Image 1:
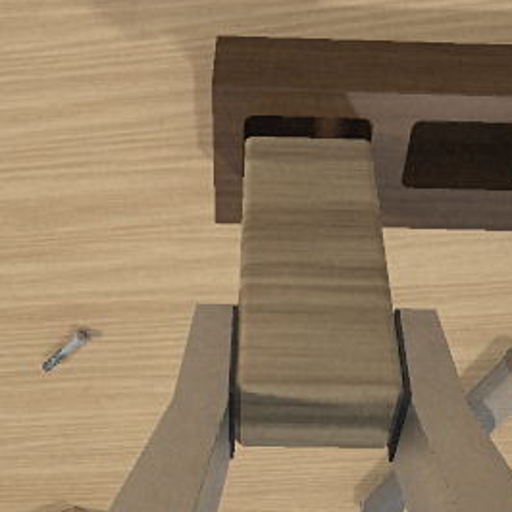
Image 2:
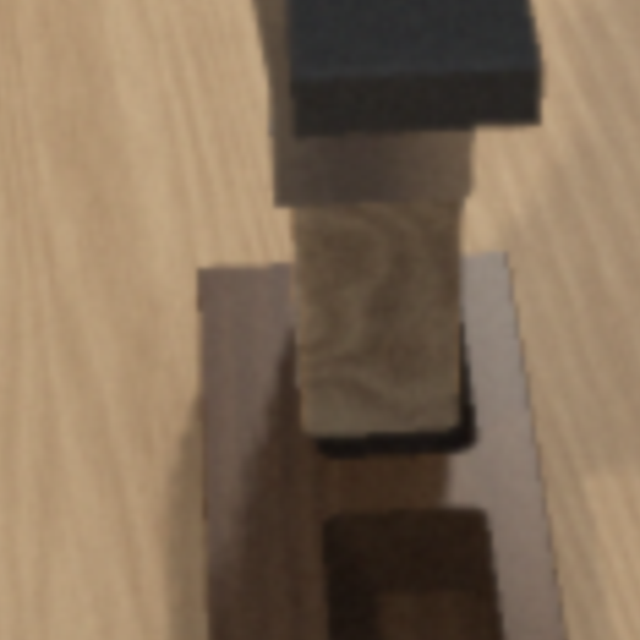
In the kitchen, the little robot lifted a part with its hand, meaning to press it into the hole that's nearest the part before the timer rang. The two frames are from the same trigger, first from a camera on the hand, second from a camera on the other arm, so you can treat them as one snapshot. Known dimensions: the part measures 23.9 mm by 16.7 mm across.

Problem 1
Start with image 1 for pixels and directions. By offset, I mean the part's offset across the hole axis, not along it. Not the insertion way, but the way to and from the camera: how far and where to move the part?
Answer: 1.9 mm closer to the camera

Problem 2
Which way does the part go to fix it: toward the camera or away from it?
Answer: Toward the camera, 1.9 mm.

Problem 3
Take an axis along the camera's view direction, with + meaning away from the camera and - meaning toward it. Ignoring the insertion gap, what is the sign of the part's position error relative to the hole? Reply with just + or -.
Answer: +
